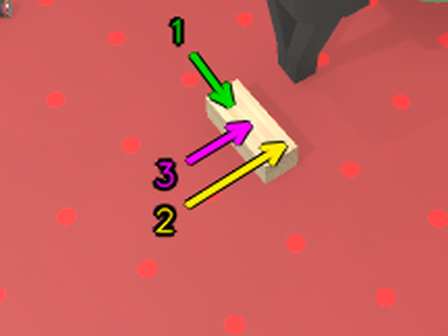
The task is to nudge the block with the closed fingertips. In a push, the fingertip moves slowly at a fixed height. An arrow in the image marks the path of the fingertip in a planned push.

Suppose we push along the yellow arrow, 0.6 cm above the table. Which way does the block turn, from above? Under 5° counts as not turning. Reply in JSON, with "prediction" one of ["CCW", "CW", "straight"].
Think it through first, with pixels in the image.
The push goes from [188, 204] to [282, 146].
In the image, it goes mostly right.
The center of mass is at [251, 130].
The push's line passes below the center of mass.
Pushing right, below the center of mass, turns it counterclockwise.
Answer: {"prediction": "CCW"}
